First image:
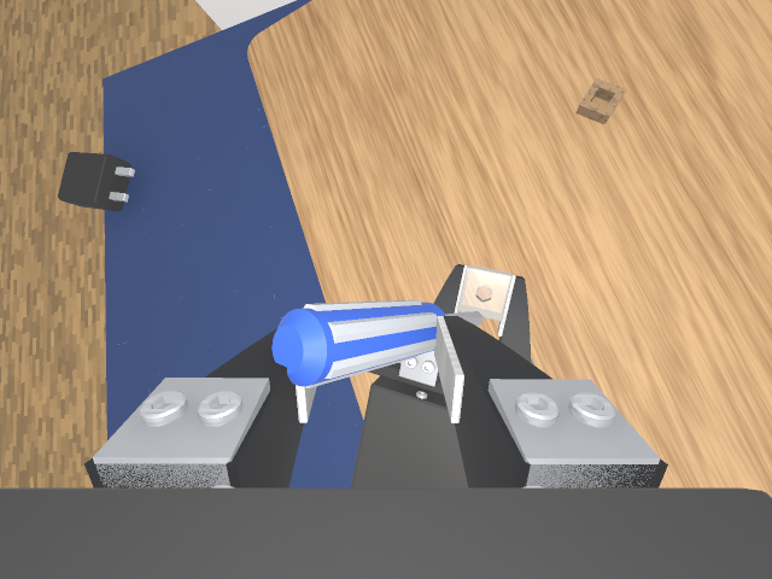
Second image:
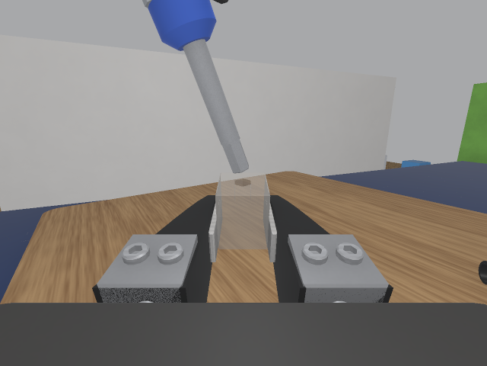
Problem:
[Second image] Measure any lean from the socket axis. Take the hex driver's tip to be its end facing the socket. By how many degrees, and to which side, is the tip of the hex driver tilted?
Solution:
19° to the right

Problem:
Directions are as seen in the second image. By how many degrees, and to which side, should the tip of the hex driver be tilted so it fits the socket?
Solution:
19° to the left

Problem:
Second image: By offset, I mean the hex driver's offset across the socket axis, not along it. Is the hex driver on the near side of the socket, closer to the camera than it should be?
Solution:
Yes

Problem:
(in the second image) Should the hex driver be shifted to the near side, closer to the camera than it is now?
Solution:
No

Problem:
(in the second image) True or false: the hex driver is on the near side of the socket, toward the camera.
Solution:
True
